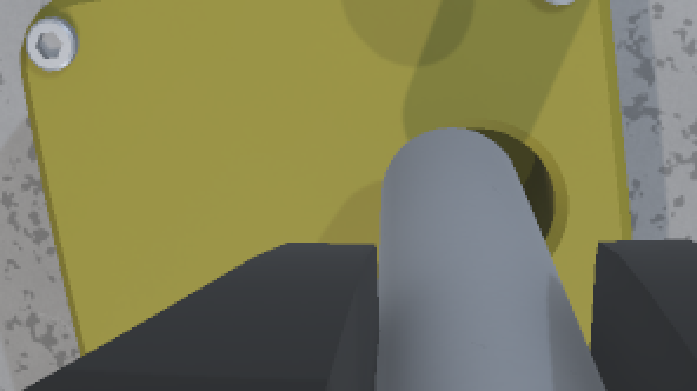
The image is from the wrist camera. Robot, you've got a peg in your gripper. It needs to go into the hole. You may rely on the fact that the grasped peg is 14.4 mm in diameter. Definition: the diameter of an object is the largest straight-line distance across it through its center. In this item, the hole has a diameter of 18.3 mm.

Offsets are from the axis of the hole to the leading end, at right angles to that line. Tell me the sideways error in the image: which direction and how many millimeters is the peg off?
Left, 2.8 mm

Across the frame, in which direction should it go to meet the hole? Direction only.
right

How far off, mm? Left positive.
2.8 mm

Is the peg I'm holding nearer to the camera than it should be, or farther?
It's nearer than it should be.

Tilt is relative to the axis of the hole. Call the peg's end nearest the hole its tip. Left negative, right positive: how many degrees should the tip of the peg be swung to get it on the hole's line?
2°

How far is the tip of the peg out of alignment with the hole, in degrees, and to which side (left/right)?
2 degrees, left
